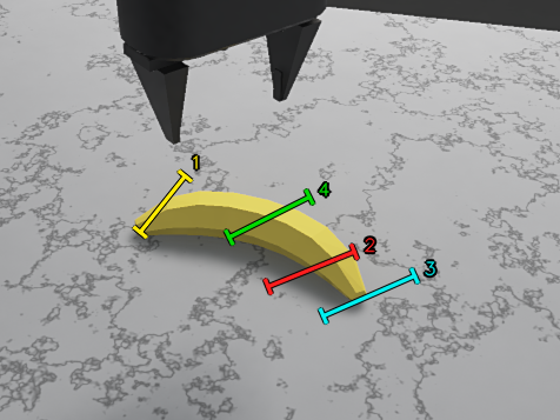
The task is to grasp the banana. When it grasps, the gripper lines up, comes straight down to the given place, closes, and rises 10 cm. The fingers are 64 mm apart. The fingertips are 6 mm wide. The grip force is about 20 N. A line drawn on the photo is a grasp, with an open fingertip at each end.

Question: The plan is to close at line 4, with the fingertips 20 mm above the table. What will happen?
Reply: It slips out of the fingers as they lift.
